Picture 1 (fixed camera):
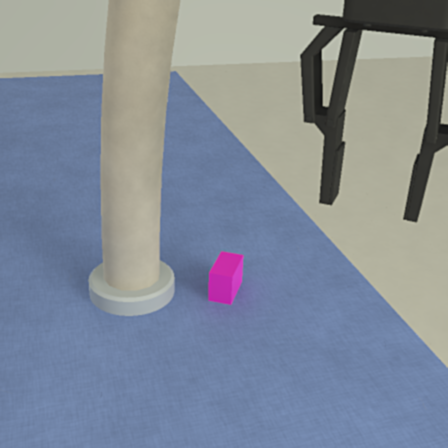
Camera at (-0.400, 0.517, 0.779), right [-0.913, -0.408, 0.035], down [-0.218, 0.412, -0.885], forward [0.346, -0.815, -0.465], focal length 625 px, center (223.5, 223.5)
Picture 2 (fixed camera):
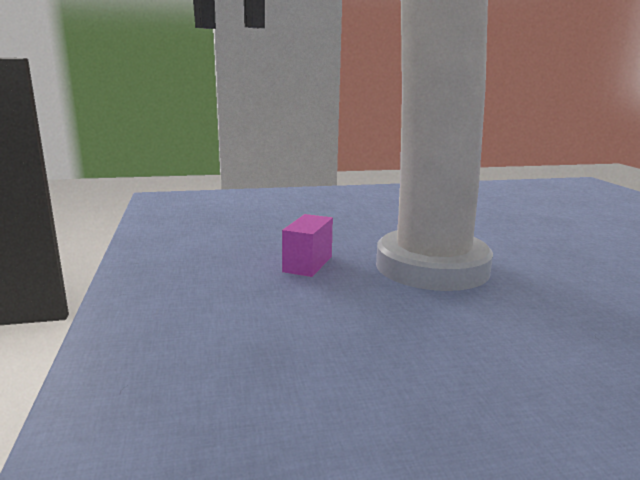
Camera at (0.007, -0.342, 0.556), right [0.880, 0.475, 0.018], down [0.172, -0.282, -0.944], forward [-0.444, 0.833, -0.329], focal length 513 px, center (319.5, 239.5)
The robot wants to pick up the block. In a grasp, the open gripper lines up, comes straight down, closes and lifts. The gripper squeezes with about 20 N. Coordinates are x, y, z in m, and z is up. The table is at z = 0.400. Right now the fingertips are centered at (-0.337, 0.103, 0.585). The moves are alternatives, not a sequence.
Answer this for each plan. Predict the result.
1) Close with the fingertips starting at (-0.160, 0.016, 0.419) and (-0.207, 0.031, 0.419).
It slips out as the fingers close.
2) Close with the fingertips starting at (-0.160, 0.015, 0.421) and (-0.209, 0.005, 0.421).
It's held firmly, and lifts cleanly.
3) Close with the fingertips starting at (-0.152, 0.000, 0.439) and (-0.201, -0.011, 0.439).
The fingers miss it, and close on air.
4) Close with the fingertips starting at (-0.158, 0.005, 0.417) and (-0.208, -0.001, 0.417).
It's held firmly, and lifts cleanly.
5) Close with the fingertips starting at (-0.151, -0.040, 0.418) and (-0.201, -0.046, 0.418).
The fingers miss it, and close on air.
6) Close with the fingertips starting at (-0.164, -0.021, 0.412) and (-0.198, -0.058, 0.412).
A finger hits the block on the way in.
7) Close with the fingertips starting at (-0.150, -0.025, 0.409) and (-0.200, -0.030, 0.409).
It's held firmly, and lifts cleanly.
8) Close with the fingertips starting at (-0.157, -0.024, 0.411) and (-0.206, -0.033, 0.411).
It's held firmly, and lifts cleanly.
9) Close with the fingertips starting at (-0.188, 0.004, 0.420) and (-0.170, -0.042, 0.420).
A finger hits the block on the way in.
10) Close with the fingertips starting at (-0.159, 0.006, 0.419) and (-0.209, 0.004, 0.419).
It's held firmly, and lifts cleanly.
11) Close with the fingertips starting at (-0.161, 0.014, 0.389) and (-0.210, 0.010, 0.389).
A finger hits the table on the way in.
